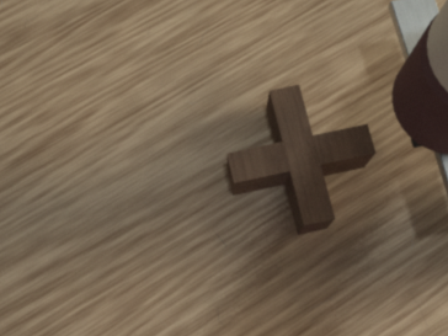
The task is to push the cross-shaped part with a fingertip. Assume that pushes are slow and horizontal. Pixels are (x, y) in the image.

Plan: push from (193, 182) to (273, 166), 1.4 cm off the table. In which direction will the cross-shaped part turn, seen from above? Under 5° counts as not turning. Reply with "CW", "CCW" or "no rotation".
no rotation
